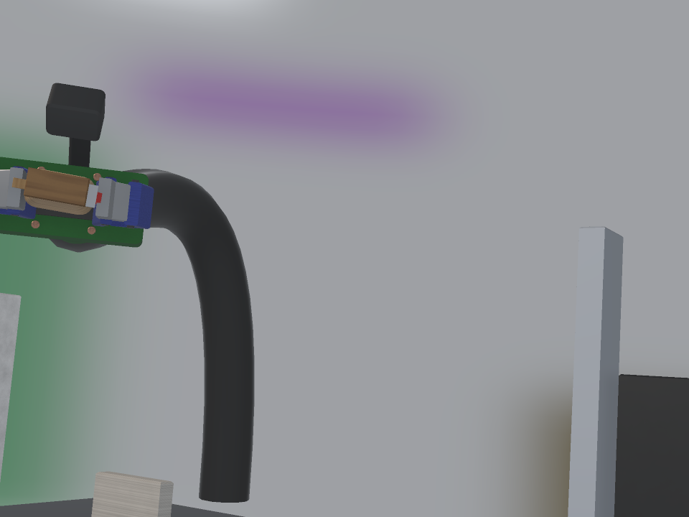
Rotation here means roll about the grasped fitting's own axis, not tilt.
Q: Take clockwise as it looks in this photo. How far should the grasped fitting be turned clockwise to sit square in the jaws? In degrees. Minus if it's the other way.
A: -4

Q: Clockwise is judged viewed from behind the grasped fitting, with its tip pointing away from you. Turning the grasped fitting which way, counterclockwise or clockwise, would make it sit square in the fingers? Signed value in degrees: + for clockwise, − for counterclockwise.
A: 4

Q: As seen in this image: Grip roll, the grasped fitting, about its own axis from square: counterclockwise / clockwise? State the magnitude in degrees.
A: 4° clockwise
